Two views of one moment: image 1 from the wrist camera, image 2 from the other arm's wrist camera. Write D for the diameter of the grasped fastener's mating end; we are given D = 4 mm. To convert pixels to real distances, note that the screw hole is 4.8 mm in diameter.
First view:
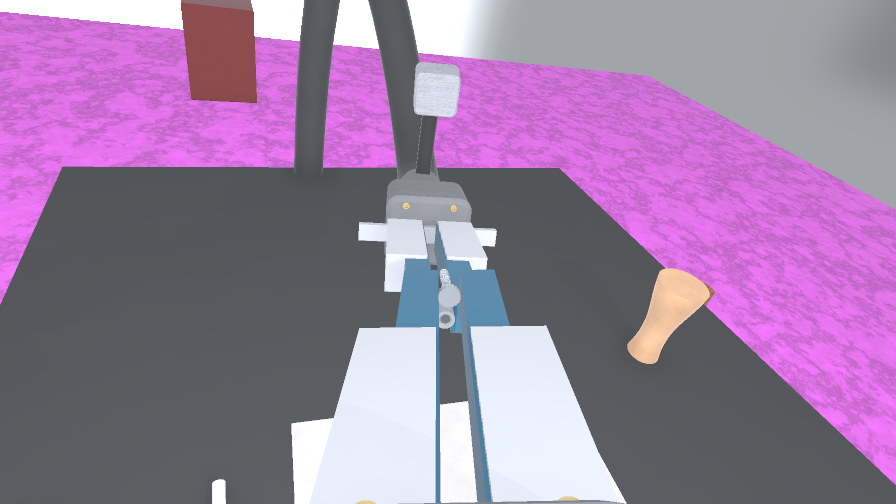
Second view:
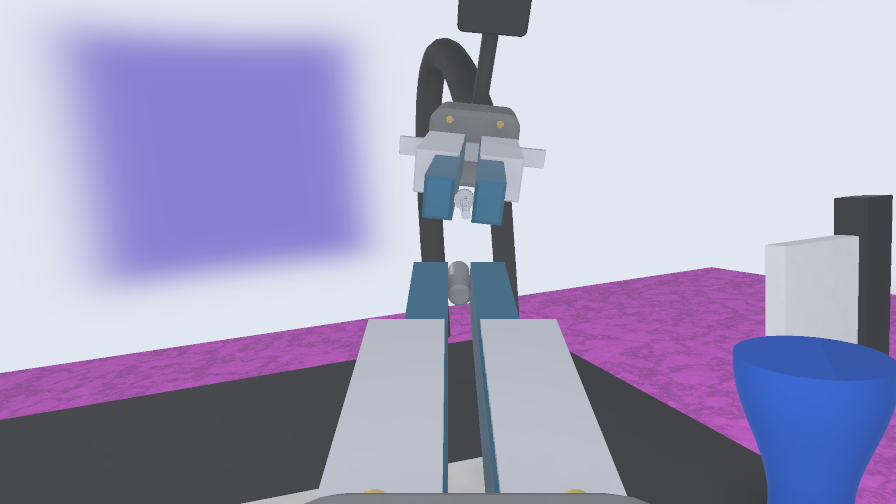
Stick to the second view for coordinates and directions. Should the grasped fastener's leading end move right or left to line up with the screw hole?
left
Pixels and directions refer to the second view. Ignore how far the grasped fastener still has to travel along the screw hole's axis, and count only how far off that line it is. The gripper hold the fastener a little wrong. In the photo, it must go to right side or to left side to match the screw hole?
Left side
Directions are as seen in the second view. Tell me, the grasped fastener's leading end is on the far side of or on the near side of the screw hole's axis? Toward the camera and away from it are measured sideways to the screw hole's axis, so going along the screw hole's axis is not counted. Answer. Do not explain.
near side
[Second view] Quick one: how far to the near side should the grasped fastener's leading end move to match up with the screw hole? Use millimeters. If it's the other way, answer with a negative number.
-24.6
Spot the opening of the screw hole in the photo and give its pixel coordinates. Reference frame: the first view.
(445, 320)
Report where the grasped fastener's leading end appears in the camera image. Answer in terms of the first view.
(443, 272)
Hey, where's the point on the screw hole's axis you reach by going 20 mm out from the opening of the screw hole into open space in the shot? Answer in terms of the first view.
(449, 342)
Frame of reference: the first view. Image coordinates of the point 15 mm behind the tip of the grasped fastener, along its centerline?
(447, 286)
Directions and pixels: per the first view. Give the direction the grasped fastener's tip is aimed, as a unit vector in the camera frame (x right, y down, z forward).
[-0.10, -0.36, 0.93]
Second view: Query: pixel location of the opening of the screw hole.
(458, 270)
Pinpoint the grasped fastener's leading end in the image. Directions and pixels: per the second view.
(465, 215)
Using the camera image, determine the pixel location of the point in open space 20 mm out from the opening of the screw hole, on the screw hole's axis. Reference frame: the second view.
(457, 253)
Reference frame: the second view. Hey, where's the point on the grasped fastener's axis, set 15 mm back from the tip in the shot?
(464, 204)
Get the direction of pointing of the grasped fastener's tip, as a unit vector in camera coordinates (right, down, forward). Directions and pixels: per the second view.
[0.00, 0.38, -0.93]
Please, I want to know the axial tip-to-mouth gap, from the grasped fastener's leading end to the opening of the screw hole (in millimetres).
0.9 mm
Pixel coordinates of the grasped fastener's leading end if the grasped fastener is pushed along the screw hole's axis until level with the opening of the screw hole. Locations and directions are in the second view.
(465, 215)
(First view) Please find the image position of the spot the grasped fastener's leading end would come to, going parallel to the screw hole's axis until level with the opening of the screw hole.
(443, 271)
